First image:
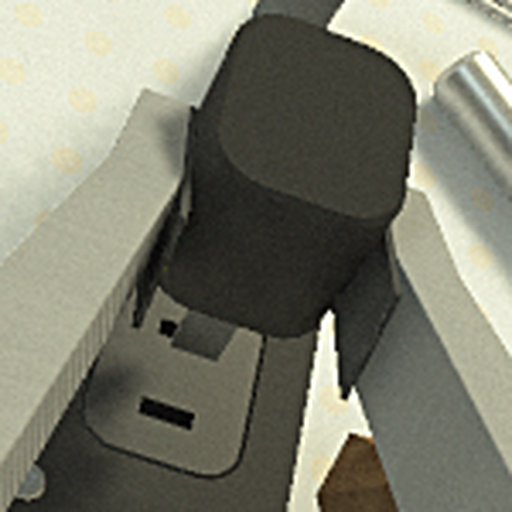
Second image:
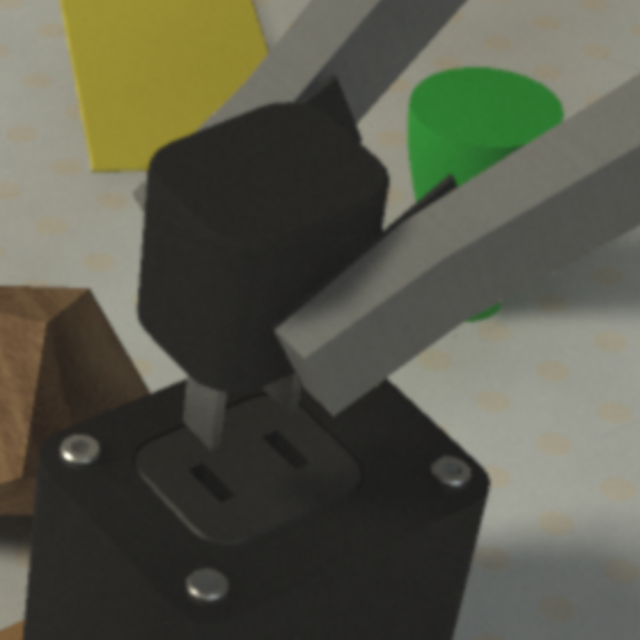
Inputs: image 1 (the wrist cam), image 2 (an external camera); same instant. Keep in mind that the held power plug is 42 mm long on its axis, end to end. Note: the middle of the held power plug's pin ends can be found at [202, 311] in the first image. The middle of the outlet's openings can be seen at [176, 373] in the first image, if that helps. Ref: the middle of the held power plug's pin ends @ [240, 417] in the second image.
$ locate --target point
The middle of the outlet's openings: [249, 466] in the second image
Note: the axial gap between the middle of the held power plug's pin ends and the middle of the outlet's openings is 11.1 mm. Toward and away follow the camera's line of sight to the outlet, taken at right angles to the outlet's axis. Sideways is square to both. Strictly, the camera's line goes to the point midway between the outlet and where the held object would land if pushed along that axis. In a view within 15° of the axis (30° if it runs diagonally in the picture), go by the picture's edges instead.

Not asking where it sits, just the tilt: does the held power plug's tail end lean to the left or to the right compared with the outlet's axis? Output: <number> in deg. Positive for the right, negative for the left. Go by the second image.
-1

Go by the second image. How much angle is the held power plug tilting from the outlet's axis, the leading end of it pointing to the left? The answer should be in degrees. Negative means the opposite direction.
-1

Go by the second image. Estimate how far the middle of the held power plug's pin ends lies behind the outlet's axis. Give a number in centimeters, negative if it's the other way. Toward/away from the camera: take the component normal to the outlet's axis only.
-0.29

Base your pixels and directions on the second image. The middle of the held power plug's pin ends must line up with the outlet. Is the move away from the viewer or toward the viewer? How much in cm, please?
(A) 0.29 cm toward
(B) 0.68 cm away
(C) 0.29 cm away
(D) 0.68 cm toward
C

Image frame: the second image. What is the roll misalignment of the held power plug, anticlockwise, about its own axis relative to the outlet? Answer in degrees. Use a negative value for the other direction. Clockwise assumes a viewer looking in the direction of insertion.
0

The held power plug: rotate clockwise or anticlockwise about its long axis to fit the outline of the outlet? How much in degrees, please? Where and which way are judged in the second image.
0°
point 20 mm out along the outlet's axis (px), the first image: [223, 302]
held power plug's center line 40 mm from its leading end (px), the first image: [313, 124]
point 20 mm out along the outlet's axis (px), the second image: [267, 355]
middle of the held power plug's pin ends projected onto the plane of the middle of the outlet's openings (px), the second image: [230, 478]
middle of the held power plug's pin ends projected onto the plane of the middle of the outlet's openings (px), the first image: [177, 349]

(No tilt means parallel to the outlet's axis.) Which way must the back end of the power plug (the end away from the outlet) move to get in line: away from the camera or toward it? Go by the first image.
Toward it

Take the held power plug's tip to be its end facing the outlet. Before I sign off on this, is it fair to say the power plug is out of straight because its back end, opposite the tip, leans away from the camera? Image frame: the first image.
Yes
